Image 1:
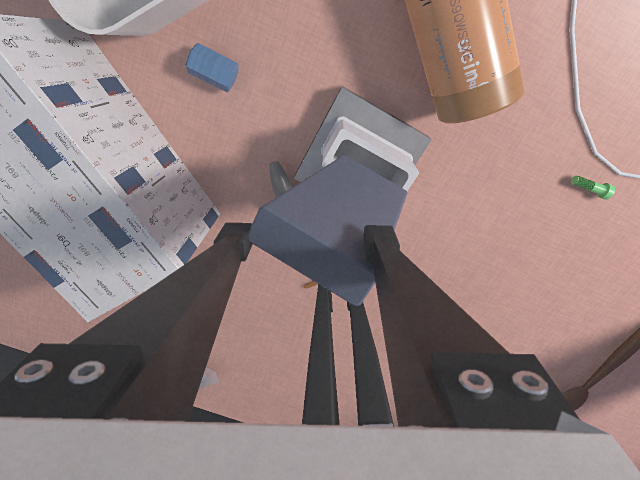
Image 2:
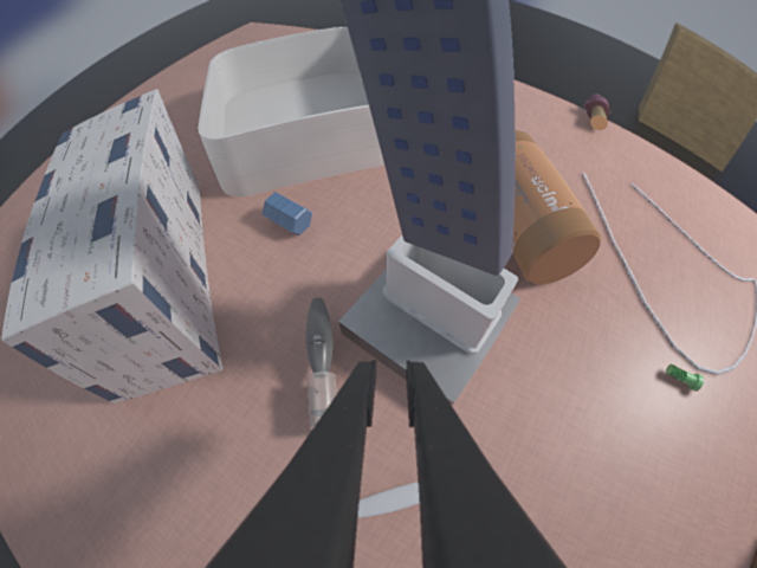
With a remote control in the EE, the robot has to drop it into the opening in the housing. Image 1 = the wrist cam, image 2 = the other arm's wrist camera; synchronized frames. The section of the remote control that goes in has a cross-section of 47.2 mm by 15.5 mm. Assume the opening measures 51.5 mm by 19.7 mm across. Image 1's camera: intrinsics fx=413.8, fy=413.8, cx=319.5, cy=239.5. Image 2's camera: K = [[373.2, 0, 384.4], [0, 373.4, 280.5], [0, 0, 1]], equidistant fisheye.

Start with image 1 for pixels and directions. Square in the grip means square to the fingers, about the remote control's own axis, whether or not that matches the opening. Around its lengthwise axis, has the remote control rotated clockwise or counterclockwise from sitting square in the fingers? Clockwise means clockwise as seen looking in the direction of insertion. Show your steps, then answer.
Across its tip, its midline runs from [338, 164] to [401, 201]
Square in the fingers, that would run from [334, 180] to [406, 185]
So it's rolled about 27° clockwise
=> Clockwise
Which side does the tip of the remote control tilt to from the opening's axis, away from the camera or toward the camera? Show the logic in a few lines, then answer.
Tip at [369, 183]
50 mm back along its center line: [354, 202]
If it were straight, that would be at [376, 212]
The difference has a component of 14.3 px toward the camera
At about 1.8 px/mm, that's 14.3 / 1.8 = 7.9 mm
Its back end leans asin(7.9 / 50) = 9° that way, so its tip points away from the camera
=> Away
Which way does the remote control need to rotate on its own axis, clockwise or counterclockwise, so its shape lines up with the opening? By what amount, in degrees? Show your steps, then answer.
Across its tip, its midline runs from [338, 164] to [401, 201]
Matched to the opening, that would run from [339, 163] to [400, 202]
So it's rolled about 2° counterclockwise
=> Clockwise, 2°
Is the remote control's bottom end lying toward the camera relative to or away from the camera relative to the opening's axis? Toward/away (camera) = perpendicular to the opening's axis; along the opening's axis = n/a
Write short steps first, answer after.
Image 1: tip at [369, 183], opening at [370, 168]
Image 2: tip at [456, 246], opening at [453, 265]
Let g be the gap along the axis, d the offset away from image 1's camera, and s the offset to the right in image 1
s ≈ -2.6 mm
In image 1 it looks 8.4 mm out along the axis: 0.28 g + 0.96 d + 0.02 s = 8.4
In image 2 it looks 8.0 mm out along the axis: 0.58 g - 0.73 d + 0.36 s = 8.0
Solving: g = 19.4 mm, d = 3.2 mm
=> Away
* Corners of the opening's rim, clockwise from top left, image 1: [344, 136], [411, 174], [395, 198], [329, 163]
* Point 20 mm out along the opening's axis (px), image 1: [372, 177]
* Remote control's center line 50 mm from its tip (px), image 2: [444, 146]
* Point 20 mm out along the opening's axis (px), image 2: [460, 239]
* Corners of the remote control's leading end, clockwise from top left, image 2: [420, 222], [511, 253], [497, 276], [403, 241]
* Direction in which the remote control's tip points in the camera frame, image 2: [0.21, 0.62, 0.75]
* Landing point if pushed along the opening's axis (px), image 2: [449, 271]
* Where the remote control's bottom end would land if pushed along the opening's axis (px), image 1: [367, 174]
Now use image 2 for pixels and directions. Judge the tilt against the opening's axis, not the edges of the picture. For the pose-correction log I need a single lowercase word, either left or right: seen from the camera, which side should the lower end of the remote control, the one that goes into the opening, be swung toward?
left
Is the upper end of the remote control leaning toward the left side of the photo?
Yes
